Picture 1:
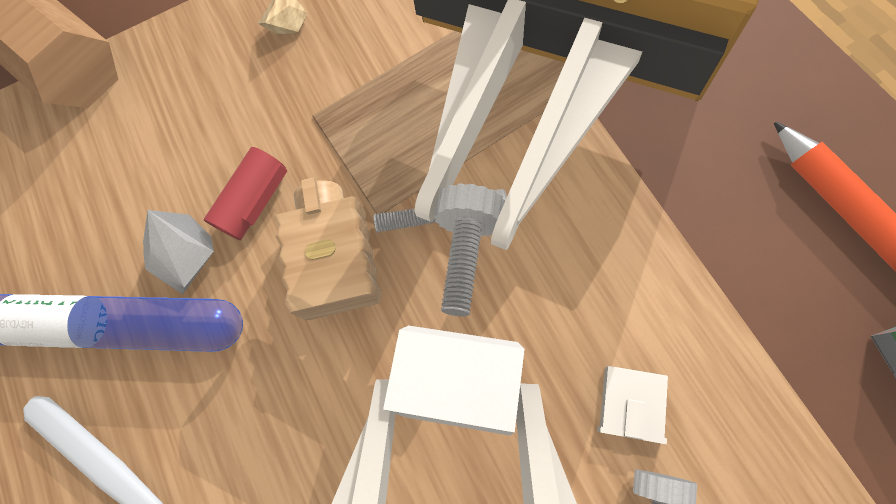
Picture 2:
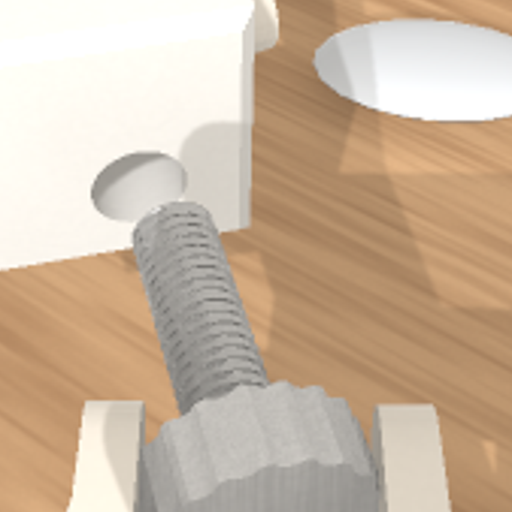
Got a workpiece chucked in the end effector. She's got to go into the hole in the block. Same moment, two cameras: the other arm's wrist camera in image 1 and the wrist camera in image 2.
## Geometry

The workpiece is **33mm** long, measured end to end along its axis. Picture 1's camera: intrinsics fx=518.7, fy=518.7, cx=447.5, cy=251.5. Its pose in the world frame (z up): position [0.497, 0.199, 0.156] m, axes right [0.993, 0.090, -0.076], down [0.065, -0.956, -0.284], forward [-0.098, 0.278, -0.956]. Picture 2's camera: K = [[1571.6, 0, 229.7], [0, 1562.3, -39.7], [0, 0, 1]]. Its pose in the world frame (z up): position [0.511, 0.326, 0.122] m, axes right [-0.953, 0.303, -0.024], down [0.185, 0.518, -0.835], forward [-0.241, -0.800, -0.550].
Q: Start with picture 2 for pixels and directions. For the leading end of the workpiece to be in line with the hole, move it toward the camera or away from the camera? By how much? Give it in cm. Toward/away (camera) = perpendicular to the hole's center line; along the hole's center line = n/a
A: 0.2 cm away
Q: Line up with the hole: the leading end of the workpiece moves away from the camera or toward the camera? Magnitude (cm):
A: 0.2 cm away
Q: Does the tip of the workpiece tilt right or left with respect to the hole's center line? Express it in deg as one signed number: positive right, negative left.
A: -1
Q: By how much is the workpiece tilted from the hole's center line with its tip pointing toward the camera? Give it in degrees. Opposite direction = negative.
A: 0
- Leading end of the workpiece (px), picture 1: (455, 312)
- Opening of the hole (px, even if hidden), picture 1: (456, 346)
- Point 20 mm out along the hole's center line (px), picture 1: (468, 273)
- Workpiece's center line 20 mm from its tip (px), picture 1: (465, 242)
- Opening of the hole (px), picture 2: (139, 187)
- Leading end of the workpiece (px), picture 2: (171, 230)
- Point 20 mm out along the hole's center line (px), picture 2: (182, 347)
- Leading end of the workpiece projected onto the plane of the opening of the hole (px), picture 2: (154, 168)
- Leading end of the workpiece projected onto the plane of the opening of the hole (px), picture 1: (450, 343)
